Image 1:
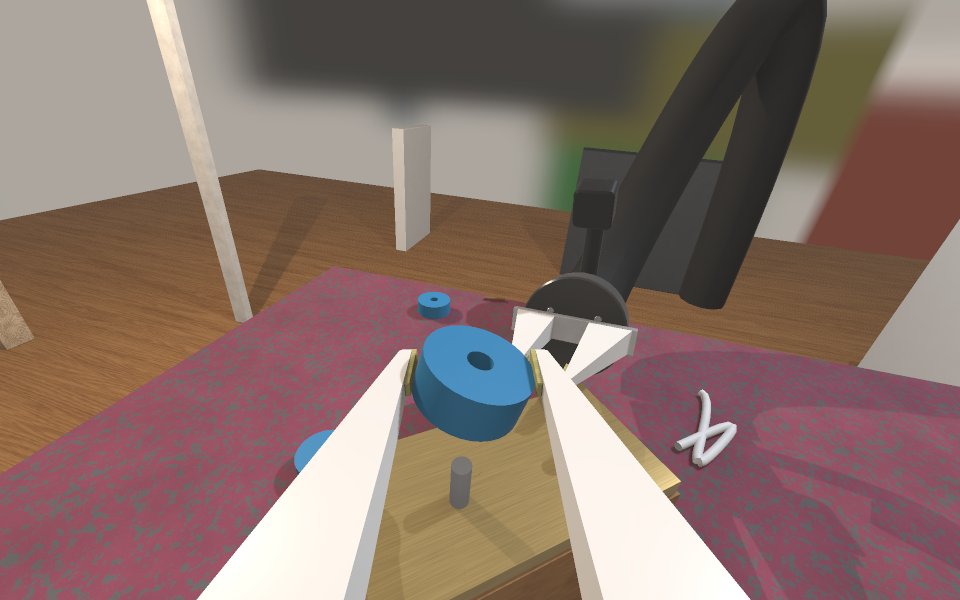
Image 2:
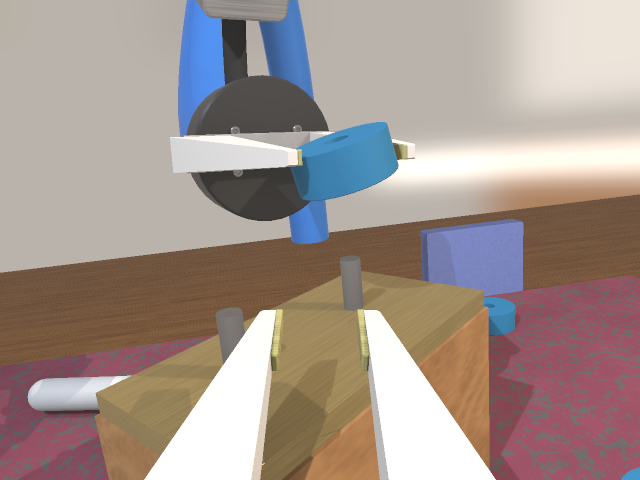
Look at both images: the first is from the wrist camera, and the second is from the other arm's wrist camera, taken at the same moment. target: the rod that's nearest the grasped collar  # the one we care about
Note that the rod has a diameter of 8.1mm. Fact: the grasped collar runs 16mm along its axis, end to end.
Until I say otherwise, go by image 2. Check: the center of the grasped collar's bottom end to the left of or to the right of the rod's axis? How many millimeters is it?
2 mm right

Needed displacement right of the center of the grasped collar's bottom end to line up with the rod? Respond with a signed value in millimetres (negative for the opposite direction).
-2

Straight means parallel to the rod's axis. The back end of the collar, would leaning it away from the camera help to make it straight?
Yes

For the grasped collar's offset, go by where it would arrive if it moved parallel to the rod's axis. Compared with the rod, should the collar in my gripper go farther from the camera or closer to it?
It should go farther from the camera.

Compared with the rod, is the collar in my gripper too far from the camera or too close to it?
It's too close to the camera.

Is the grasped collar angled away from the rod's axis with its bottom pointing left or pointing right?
right

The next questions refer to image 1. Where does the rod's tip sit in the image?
[461, 465]

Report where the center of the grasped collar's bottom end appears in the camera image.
[465, 395]

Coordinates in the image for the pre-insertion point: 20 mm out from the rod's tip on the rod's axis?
[464, 427]

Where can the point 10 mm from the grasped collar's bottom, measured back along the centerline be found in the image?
[474, 374]

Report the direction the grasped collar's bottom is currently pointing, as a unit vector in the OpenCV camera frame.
[-0.31, 0.84, 0.45]

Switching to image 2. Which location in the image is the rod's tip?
[349, 258]

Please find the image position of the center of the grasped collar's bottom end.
[348, 180]

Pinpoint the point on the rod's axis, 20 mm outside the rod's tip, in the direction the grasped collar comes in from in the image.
[346, 209]

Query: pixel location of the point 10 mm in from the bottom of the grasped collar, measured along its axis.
[340, 155]

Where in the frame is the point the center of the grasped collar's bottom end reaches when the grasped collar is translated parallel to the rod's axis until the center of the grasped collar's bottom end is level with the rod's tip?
[354, 260]

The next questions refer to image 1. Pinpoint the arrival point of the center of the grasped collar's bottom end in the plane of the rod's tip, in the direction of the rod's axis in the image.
[461, 456]
